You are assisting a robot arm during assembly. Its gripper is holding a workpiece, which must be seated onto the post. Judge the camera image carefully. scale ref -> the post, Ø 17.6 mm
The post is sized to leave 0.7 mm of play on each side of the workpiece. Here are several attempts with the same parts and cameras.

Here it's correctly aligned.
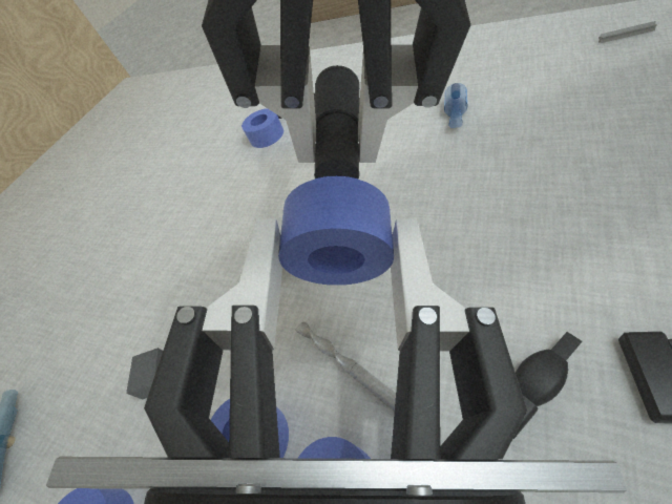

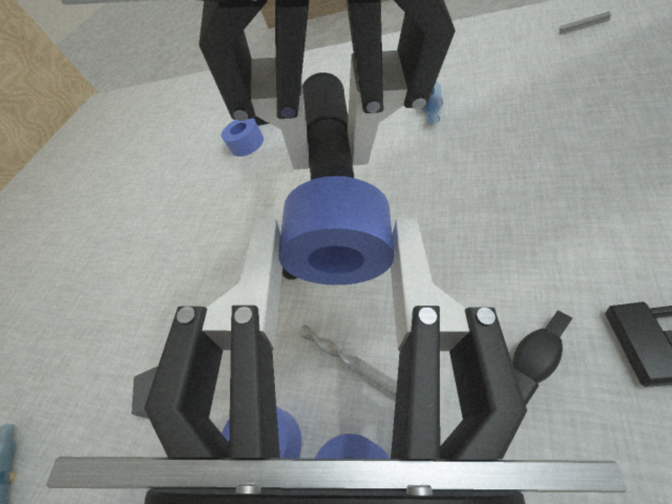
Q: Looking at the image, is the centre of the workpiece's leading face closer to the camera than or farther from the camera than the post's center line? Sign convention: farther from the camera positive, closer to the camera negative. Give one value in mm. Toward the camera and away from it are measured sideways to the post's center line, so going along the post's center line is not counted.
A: -3.9
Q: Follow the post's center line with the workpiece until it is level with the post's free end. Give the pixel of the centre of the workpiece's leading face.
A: [332, 172]

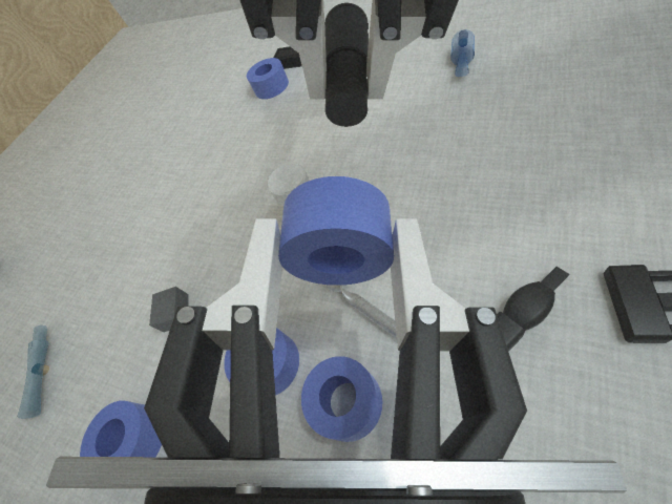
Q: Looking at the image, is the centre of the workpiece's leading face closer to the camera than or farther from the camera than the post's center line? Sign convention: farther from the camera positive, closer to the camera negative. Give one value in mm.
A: 3.2
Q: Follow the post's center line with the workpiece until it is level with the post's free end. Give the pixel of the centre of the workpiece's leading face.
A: [337, 116]

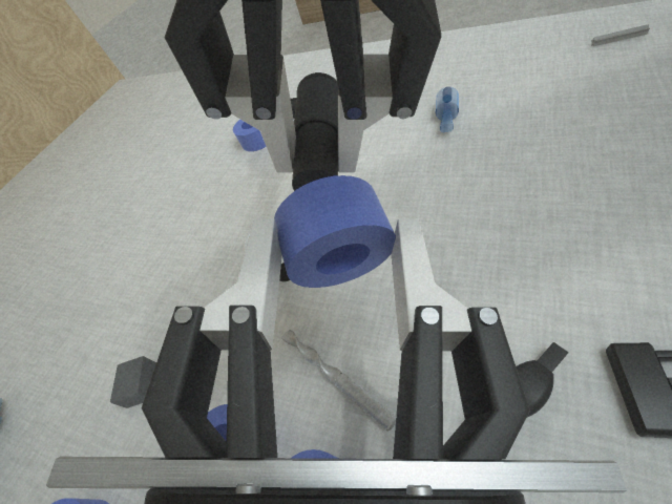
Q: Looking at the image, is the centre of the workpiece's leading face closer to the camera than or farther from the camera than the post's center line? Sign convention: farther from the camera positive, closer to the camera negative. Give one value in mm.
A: -0.6
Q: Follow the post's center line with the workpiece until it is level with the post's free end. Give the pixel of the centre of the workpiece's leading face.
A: [326, 185]

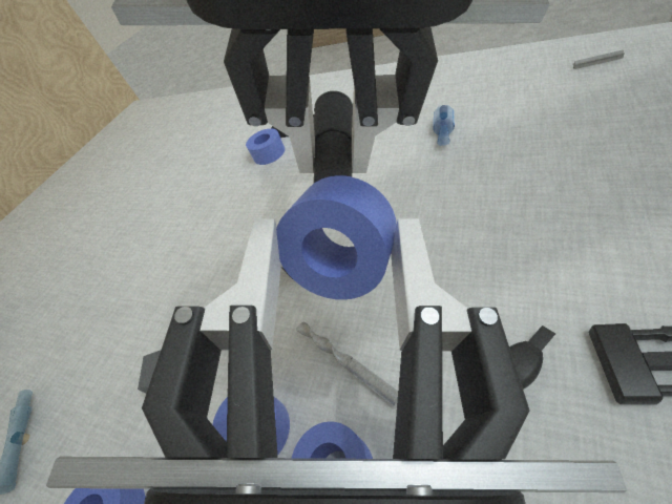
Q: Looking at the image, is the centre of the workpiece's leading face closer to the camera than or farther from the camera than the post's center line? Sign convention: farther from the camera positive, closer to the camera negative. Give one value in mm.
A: -11.8
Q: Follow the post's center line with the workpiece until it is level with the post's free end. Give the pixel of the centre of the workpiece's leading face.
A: [344, 163]

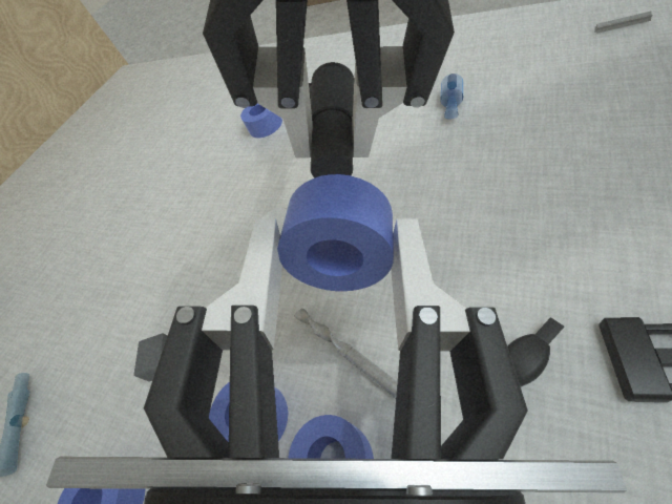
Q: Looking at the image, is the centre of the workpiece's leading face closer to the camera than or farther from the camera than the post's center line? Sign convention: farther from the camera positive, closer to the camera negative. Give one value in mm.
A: -3.6
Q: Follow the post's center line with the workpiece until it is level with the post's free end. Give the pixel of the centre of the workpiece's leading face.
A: [339, 164]

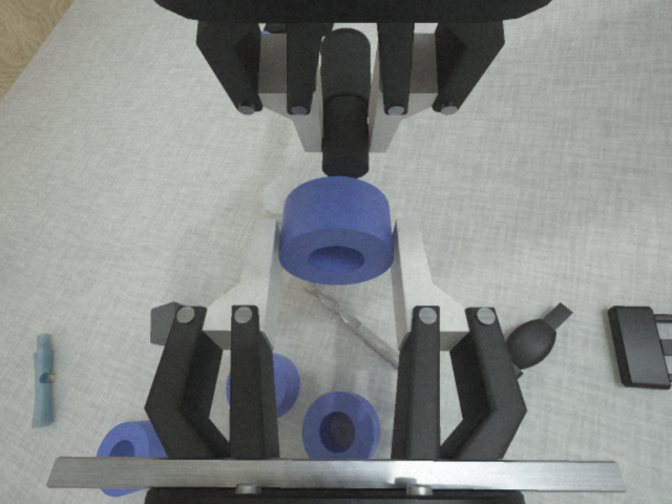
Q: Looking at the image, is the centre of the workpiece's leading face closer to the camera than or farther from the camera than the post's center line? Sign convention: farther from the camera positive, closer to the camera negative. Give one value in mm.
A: 1.3
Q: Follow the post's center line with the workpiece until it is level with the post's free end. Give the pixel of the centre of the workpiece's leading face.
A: [336, 170]

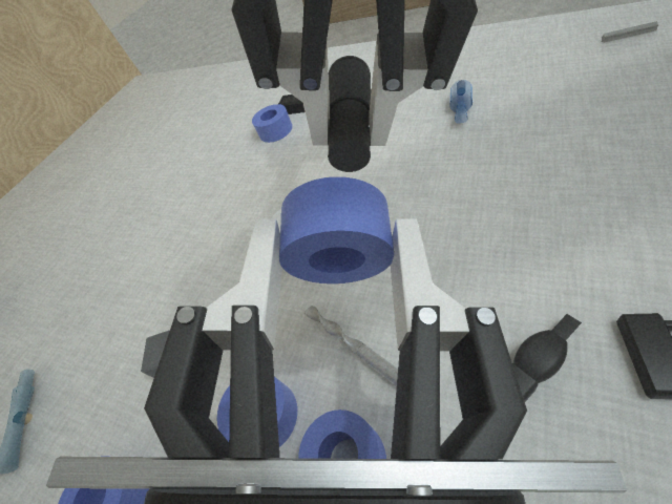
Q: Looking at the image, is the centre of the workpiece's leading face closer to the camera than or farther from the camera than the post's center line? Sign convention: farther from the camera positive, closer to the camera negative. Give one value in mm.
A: -2.5
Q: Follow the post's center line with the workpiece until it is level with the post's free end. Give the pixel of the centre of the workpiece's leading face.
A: [336, 152]
